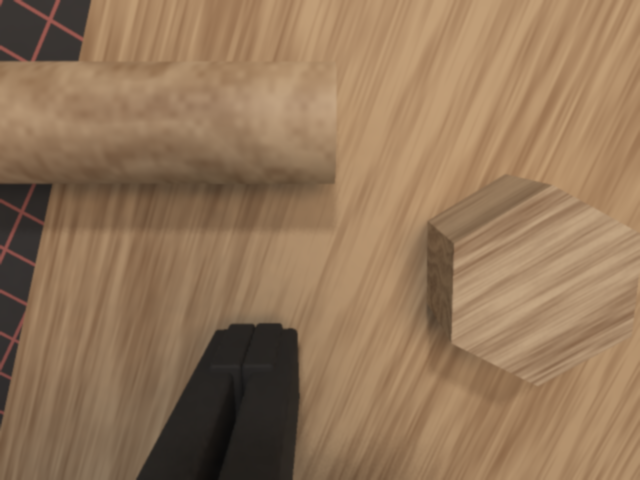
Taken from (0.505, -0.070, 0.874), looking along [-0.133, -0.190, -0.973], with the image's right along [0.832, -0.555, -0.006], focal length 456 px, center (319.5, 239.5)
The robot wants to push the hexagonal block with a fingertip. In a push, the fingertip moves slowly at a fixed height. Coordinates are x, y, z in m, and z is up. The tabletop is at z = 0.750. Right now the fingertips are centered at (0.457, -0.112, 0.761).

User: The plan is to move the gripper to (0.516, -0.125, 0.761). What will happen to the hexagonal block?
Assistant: It slides along with almost no turn.
